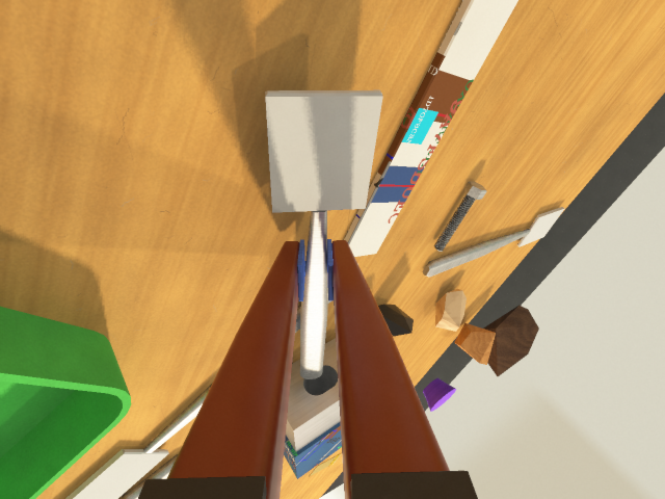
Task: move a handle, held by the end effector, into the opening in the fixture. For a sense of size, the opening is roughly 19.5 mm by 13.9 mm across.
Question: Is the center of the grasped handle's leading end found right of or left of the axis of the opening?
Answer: left

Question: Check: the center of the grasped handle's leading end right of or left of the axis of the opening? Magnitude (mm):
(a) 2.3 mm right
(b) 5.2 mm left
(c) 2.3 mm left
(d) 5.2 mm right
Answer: b

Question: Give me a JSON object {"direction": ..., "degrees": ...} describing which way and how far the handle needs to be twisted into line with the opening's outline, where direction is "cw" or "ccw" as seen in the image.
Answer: {"direction": "ccw", "degrees": 27}

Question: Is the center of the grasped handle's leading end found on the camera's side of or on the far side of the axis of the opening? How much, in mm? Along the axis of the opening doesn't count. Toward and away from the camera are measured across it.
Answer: camera's side, 0.1 mm

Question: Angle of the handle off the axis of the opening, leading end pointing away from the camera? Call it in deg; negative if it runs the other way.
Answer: -2

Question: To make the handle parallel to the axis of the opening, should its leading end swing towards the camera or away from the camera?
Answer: away

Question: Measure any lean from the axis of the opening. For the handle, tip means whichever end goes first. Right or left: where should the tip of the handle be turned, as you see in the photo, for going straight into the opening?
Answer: right

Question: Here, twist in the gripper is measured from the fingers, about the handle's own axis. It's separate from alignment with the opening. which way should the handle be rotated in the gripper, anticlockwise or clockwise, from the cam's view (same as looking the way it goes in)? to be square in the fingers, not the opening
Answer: clockwise

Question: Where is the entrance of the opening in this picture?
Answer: x=320, y=379

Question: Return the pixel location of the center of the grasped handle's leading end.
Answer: x=311, y=376

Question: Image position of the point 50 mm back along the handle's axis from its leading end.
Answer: x=313, y=324

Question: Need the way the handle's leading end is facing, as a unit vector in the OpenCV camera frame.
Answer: [-0.06, 0.68, 0.73]

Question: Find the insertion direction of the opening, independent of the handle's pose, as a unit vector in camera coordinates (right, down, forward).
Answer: [-0.03, 0.66, 0.75]

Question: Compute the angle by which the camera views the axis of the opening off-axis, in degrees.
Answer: 24 degrees

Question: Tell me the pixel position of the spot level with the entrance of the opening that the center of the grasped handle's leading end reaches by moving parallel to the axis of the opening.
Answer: x=311, y=380

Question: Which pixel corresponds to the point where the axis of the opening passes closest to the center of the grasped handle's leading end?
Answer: x=320, y=375

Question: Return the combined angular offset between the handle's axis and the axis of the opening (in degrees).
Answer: 2 degrees
